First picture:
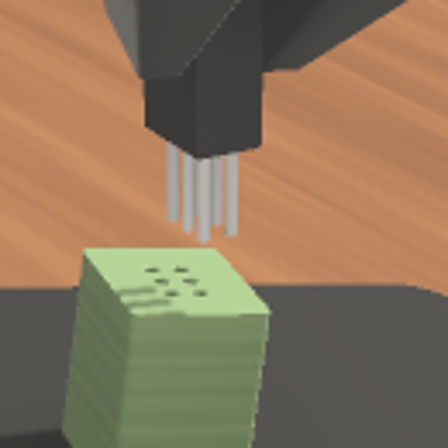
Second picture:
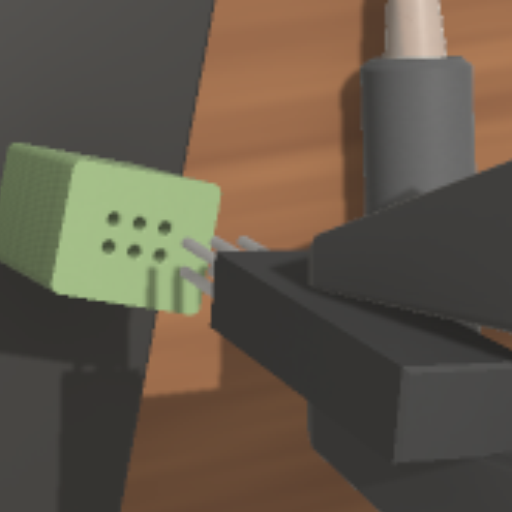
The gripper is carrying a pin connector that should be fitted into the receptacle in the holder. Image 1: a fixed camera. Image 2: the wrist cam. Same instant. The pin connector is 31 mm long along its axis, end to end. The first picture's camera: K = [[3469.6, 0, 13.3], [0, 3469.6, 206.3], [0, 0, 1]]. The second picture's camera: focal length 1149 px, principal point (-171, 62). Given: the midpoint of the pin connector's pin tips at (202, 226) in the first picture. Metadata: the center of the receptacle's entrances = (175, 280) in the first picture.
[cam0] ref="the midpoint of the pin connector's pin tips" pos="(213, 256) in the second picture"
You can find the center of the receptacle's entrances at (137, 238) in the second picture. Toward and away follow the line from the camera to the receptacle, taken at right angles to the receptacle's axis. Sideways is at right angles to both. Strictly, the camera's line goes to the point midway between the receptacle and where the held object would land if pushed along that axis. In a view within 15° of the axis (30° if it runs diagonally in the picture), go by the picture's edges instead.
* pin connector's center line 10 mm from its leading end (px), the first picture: (202, 112)
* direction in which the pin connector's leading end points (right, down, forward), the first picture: [0.02, 0.93, 0.37]
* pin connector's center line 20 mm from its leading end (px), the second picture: (357, 346)
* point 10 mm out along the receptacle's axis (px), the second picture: (193, 259)
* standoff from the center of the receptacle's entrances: 6.4 mm
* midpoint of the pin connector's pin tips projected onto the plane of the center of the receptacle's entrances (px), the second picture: (177, 243)
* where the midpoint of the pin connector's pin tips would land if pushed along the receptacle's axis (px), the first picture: (192, 298)

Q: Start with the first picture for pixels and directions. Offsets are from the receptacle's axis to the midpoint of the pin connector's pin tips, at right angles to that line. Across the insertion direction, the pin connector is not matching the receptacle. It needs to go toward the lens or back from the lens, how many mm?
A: Back from the lens, 3.6 mm.

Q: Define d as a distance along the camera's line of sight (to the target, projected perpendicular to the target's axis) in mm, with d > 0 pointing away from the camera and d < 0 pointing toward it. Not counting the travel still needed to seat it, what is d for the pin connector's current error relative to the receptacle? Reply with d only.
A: -3.6

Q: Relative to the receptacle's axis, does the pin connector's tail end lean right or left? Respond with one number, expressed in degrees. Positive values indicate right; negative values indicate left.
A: -7

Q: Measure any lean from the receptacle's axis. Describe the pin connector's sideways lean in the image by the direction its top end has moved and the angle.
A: Left, 7°

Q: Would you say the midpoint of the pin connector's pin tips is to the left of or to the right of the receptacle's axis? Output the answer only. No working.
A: right

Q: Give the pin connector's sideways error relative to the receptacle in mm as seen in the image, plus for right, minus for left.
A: +1.6 mm

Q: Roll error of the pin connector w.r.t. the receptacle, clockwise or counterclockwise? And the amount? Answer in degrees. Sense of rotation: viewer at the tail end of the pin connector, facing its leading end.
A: 11 degrees counterclockwise

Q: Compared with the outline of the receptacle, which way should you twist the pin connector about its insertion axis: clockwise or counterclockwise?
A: Twist it clockwise.

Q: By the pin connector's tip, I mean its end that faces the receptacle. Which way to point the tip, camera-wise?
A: Toward the camera.
